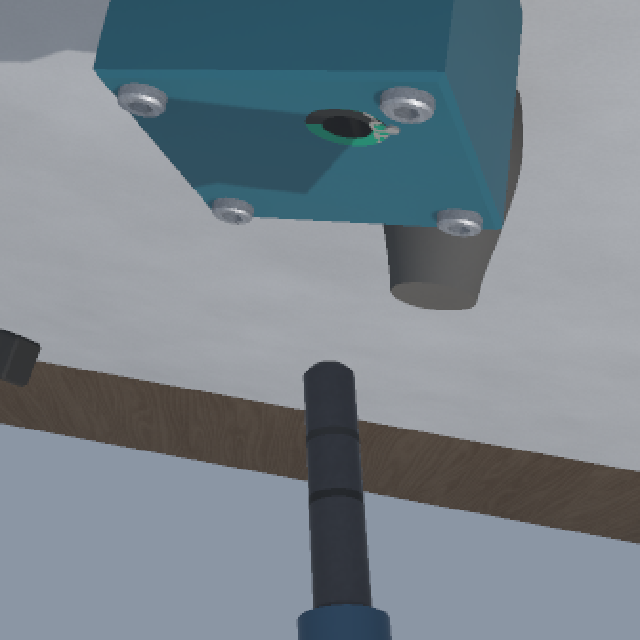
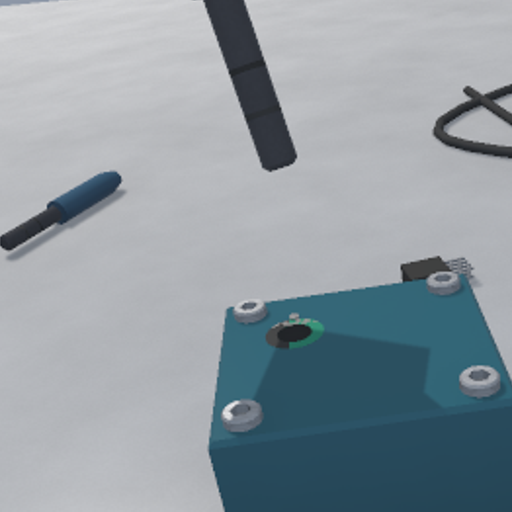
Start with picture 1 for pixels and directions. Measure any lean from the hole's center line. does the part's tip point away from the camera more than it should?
yes
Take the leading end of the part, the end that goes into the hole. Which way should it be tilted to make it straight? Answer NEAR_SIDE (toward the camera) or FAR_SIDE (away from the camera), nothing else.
NEAR_SIDE
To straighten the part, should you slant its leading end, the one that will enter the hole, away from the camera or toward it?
toward
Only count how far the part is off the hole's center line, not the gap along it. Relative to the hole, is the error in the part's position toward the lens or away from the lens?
Away from the lens
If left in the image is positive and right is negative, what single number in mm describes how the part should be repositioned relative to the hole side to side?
+2.3 mm
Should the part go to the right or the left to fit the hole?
It should go to the left.
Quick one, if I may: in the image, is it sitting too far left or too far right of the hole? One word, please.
right
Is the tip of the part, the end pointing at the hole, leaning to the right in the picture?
No
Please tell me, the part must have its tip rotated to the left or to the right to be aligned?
To the right.
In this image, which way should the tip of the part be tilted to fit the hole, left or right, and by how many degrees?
Right, 10 degrees
